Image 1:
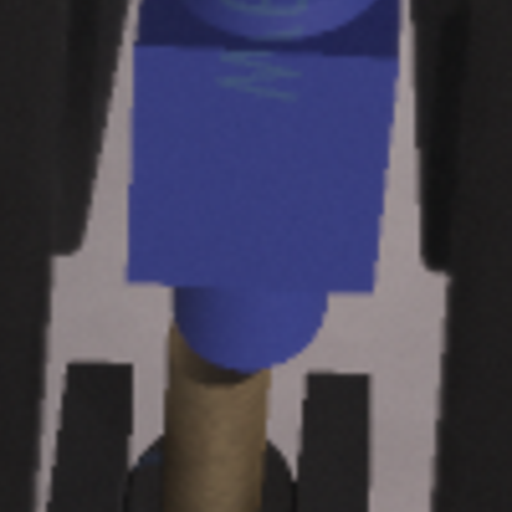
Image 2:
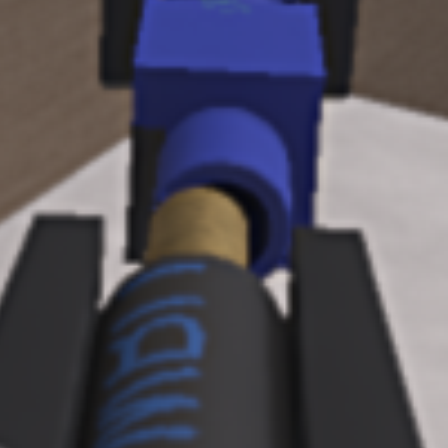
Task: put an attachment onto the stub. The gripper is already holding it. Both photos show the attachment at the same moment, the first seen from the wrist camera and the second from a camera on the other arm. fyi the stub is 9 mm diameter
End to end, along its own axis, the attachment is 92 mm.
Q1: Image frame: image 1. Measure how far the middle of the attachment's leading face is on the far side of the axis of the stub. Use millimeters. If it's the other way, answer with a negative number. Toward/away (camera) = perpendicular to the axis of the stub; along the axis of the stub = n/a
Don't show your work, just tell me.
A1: 0.8
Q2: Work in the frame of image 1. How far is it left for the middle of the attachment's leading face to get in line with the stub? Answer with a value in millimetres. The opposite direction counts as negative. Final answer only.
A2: 2.2
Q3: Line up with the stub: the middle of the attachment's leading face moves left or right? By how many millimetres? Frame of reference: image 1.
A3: 2.2 mm left
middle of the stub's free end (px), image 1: (220, 337)
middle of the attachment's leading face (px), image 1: (249, 299)
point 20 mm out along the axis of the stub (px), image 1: (230, 181)
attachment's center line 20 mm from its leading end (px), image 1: (261, 140)
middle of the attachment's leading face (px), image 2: (221, 228)
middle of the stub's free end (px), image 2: (197, 236)
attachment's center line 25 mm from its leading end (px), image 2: (224, 140)
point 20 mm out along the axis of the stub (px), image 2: (202, 161)
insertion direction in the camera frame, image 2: [0.01, 0.11, -0.99]
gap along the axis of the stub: 4.1 mm
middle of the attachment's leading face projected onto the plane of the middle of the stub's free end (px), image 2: (221, 245)
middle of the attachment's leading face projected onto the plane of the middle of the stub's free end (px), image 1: (247, 330)
